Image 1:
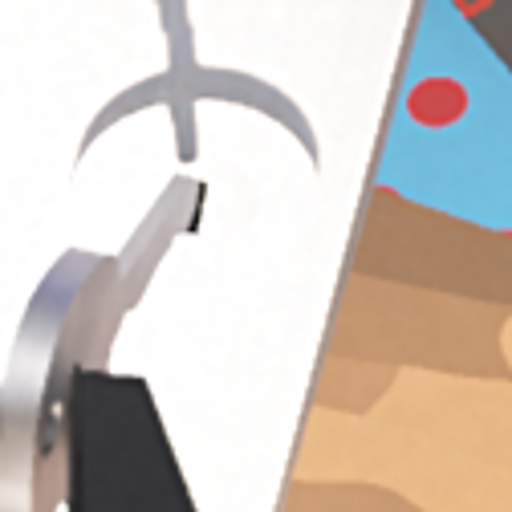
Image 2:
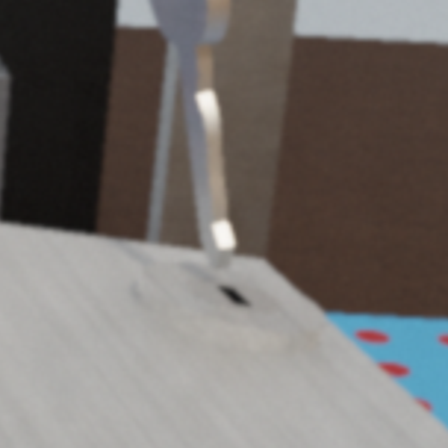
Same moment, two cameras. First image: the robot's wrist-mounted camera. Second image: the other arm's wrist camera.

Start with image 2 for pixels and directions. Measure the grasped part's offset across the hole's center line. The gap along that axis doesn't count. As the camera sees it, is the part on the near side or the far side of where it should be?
the far side
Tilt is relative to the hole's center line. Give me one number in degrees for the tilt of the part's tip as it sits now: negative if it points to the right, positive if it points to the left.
-21°
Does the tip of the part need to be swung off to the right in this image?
No.
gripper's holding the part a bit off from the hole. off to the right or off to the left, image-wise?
to the left
